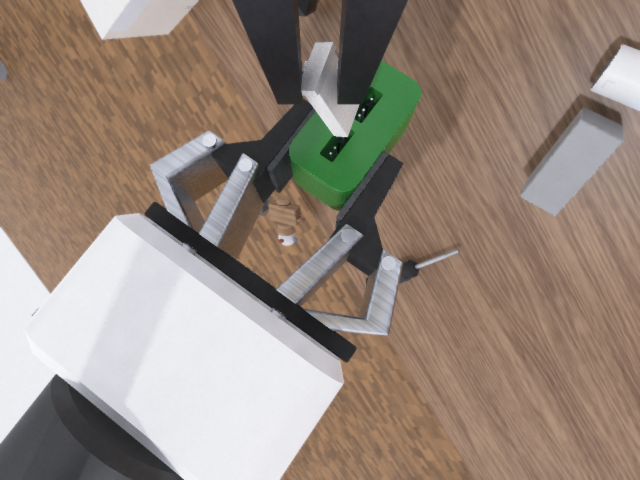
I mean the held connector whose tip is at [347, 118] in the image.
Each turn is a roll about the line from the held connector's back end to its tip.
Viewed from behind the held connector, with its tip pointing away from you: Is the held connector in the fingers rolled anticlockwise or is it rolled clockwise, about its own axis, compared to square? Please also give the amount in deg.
Clockwise, 21.3°
